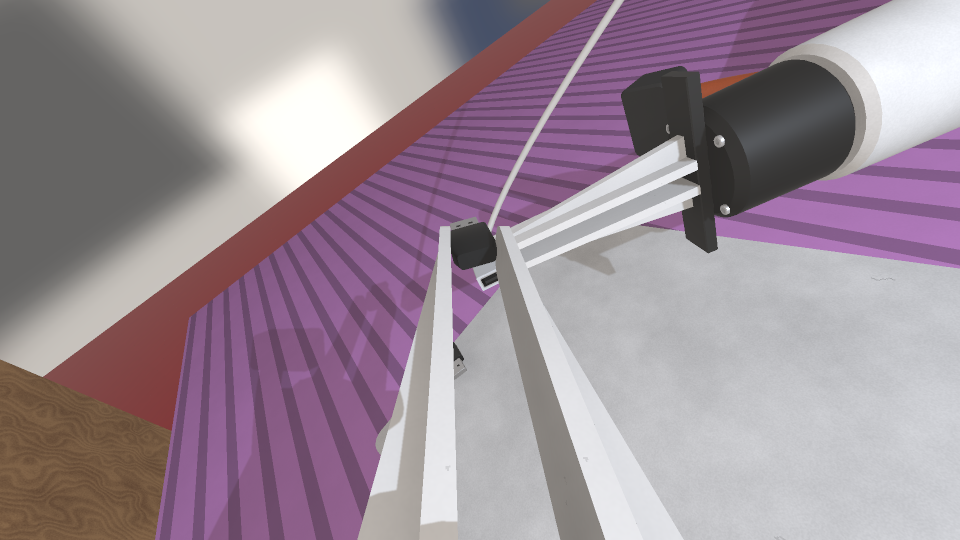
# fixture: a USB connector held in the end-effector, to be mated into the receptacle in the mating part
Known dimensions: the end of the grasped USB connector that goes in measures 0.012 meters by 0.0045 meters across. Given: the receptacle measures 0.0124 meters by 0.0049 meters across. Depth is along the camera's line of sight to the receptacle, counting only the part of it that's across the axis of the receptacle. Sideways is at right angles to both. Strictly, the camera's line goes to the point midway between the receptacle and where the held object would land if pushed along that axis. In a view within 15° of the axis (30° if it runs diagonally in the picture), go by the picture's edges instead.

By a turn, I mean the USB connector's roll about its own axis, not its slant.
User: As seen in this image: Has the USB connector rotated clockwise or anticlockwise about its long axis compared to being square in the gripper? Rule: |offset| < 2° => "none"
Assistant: anticlockwise

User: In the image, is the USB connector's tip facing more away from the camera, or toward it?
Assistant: away
